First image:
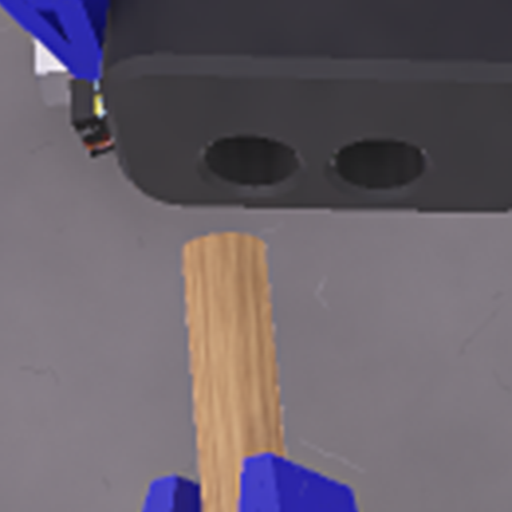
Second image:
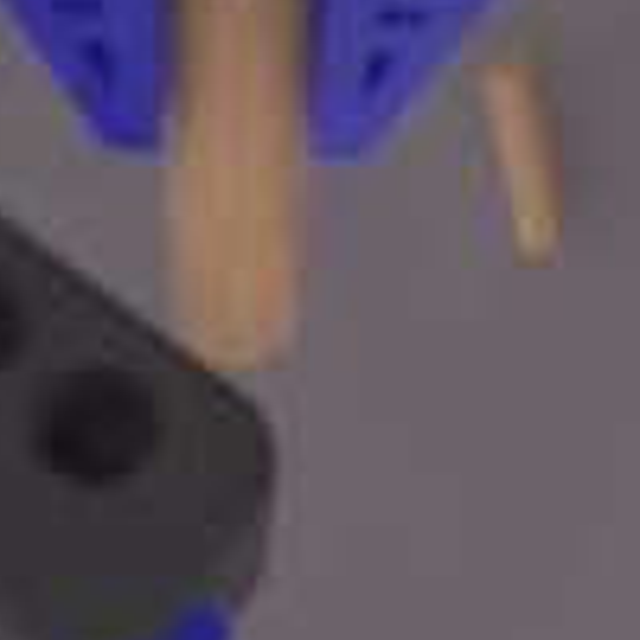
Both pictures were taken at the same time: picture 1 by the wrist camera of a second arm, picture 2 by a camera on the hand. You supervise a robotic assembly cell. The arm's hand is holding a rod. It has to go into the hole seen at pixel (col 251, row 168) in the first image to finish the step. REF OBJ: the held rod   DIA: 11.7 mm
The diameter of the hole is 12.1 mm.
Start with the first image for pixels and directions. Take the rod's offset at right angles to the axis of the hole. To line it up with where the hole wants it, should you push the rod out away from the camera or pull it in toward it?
Pull in
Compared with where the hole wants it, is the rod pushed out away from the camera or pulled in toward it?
Pushed out
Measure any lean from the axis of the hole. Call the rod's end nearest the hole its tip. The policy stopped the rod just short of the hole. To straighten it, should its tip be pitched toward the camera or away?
Its tip should be pitched away from the camera.
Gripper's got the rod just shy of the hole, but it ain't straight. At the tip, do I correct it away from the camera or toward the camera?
Away
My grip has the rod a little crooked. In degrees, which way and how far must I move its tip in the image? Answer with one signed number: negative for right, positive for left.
-8°
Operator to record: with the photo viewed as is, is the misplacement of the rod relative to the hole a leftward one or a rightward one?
Leftward
